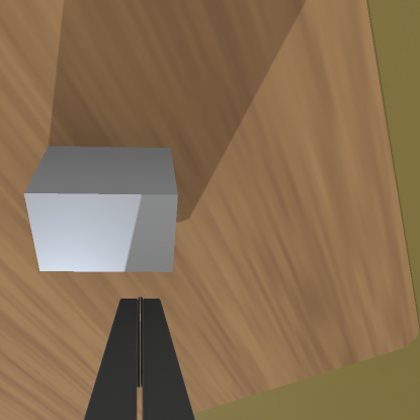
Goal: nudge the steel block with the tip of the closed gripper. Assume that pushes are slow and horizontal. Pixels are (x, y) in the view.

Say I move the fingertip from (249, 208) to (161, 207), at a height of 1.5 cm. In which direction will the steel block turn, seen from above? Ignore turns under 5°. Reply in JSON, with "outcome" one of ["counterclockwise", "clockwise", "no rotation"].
{"outcome": "no rotation"}
